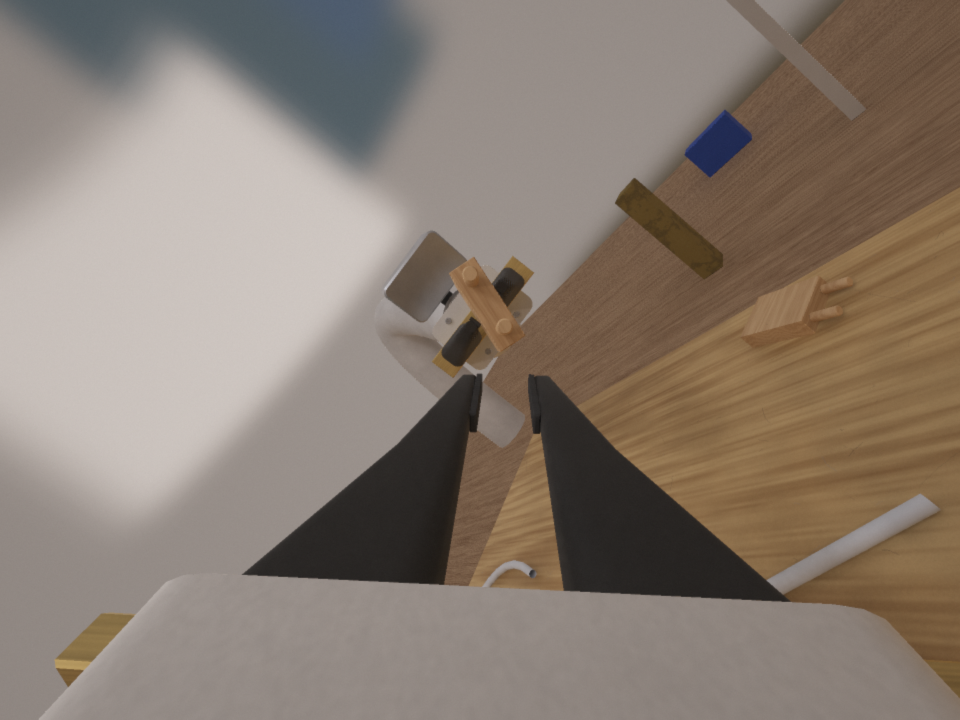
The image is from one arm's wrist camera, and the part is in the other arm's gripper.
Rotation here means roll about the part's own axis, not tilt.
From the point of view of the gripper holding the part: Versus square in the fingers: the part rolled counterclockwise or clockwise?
Counterclockwise
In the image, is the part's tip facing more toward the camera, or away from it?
Toward
